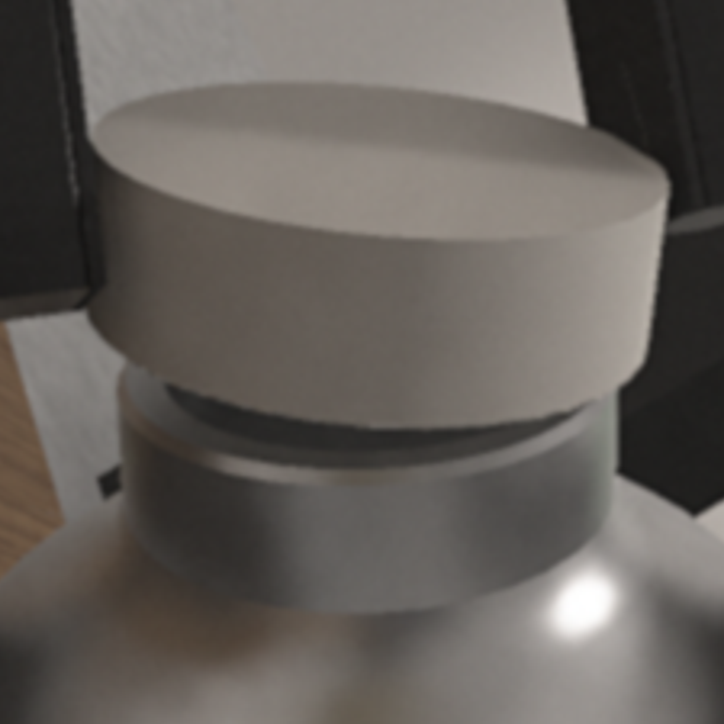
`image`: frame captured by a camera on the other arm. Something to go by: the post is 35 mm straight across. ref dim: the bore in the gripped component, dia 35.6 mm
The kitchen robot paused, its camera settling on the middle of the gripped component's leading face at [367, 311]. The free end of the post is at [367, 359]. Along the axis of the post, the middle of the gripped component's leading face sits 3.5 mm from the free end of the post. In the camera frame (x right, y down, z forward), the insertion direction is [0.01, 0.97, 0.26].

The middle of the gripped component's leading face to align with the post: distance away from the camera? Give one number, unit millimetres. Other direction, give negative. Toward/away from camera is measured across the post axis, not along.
-0.2

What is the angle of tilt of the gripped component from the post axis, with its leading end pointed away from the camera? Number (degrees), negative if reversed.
-1

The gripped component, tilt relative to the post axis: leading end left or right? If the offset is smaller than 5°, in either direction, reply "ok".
left

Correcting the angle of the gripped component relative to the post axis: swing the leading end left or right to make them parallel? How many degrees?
6° right

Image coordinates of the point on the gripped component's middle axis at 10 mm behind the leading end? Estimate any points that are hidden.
[380, 174]

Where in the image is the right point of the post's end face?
[604, 352]

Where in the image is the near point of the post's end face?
[370, 469]

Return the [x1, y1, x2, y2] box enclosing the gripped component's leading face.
[83, 224, 645, 430]

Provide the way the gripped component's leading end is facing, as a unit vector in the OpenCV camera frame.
[-0.10, 0.97, 0.23]

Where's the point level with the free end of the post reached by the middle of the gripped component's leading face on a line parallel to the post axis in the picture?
[368, 357]
